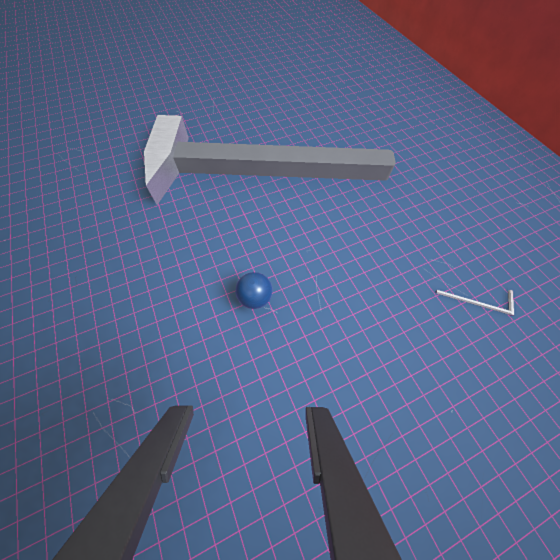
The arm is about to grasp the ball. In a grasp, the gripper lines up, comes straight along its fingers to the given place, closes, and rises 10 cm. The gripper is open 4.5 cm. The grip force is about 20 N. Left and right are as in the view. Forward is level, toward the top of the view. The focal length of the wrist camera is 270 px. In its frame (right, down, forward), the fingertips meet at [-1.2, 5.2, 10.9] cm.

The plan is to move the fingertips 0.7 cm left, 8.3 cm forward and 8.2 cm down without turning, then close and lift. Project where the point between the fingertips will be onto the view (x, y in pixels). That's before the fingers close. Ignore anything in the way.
[254, 297]

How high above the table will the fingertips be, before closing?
2.3 cm

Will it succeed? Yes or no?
No
